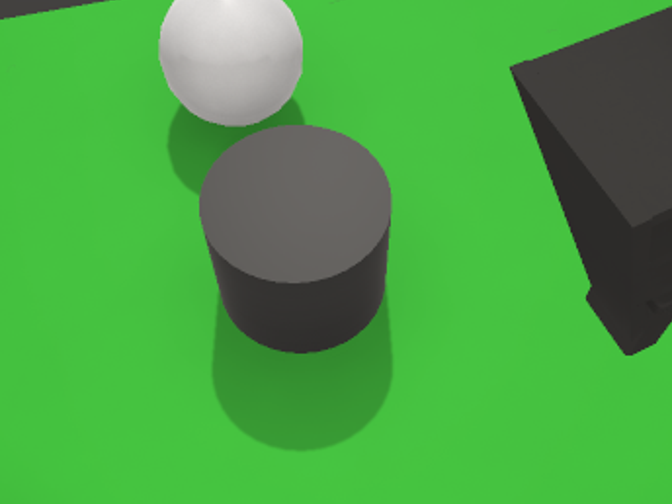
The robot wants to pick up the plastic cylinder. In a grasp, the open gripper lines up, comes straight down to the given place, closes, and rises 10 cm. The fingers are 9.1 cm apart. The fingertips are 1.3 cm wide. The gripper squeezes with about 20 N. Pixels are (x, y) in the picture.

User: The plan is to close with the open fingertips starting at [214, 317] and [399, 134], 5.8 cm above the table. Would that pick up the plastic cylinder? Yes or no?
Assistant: No
